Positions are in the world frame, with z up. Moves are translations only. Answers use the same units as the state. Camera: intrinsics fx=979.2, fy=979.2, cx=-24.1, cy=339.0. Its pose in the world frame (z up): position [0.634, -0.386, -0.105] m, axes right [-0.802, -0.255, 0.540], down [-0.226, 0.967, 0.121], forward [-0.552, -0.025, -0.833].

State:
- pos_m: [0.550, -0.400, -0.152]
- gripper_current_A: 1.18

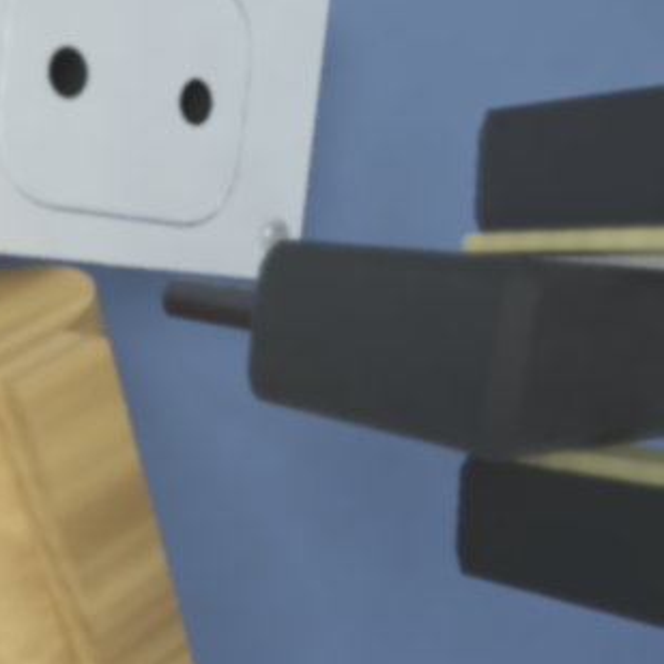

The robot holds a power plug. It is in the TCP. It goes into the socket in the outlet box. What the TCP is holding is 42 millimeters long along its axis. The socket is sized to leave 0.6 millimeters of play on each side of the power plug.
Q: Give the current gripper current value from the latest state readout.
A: 1.18 A
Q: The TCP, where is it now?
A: [0.550, -0.400, -0.152]
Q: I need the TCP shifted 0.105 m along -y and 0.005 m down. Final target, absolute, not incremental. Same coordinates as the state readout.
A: [0.550, -0.505, -0.157]
